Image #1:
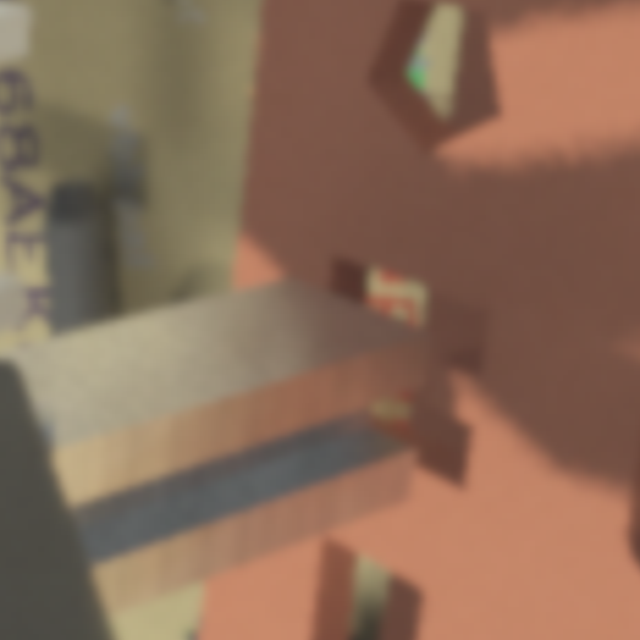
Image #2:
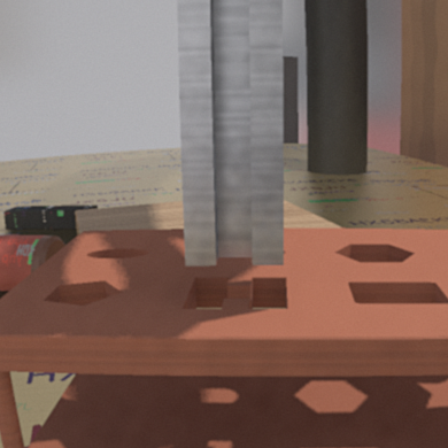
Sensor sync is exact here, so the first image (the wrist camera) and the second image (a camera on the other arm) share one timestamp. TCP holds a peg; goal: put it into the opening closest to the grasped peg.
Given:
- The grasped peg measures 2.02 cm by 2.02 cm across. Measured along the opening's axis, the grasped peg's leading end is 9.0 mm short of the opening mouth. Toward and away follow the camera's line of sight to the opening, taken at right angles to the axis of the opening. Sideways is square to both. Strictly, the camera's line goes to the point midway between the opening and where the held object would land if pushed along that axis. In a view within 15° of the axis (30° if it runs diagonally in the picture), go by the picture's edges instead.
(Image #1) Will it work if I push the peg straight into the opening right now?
Yes. It's lined up and straight, so push it straight in.

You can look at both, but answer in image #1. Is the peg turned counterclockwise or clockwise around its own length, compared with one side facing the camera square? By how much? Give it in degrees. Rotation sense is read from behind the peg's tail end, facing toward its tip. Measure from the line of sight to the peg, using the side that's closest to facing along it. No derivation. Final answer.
clockwise, 35°
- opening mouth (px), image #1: (396, 368)
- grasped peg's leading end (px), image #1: (347, 385)
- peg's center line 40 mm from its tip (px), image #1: (90, 467)
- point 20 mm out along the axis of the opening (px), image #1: (282, 405)
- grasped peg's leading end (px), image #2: (237, 252)
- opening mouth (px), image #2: (237, 292)
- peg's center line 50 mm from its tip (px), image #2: (233, 22)
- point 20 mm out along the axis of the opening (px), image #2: (236, 204)
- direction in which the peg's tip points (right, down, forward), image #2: [0.01, 0.94, 0.34]
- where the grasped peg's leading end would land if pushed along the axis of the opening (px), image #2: (237, 291)
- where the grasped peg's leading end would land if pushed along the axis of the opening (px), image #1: (397, 369)
